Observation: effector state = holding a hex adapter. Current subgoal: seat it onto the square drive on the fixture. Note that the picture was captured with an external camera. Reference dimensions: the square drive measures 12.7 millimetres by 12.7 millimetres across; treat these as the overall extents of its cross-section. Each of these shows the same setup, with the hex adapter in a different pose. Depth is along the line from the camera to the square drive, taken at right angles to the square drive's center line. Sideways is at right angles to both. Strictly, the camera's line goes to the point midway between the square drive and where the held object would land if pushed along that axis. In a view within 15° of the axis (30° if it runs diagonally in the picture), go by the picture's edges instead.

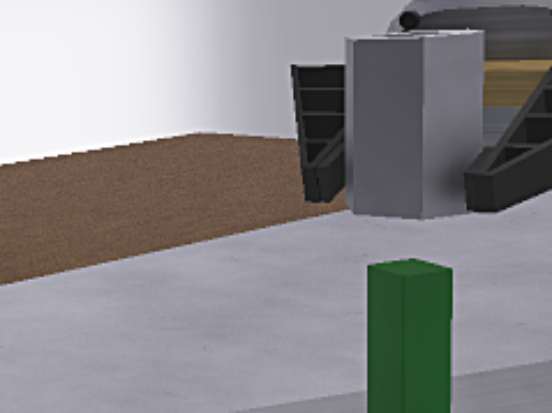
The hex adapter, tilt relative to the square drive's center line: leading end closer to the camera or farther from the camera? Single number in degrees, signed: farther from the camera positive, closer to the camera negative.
0

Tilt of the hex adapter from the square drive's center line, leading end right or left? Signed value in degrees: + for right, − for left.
0

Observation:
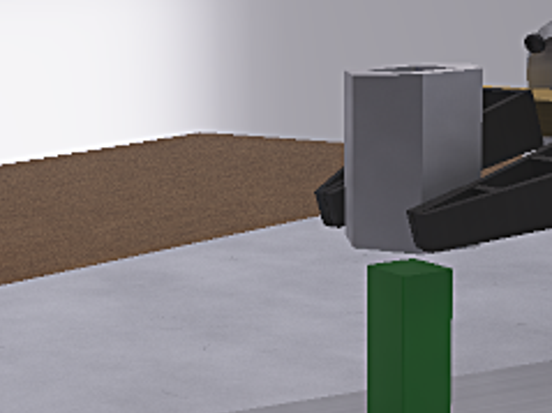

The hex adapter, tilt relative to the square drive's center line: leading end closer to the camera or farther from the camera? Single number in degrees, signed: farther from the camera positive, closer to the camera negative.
0

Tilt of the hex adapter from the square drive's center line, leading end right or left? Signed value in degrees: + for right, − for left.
0

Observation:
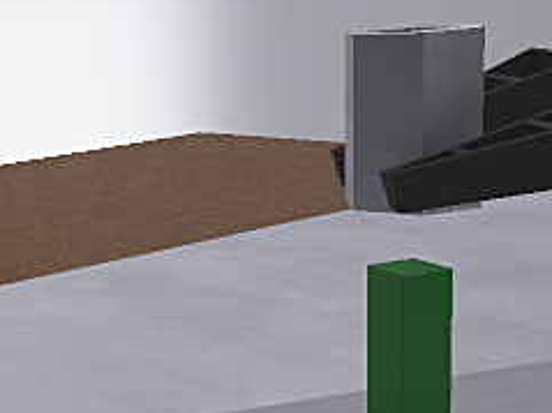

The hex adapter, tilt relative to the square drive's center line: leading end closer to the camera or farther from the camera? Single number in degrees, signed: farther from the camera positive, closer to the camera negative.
0

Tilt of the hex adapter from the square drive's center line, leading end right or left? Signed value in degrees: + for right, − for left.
0

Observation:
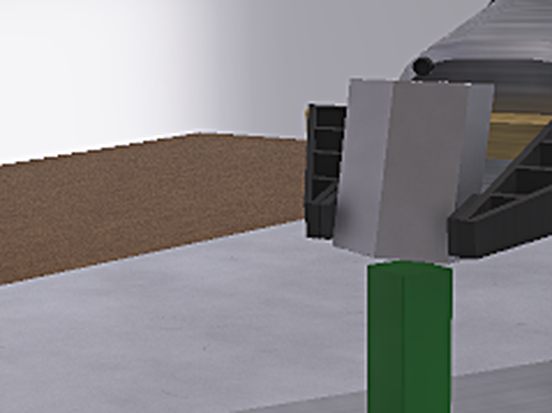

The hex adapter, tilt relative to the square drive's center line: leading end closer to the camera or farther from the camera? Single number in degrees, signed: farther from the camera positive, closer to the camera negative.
-5

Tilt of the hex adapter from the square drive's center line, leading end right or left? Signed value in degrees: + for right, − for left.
-5
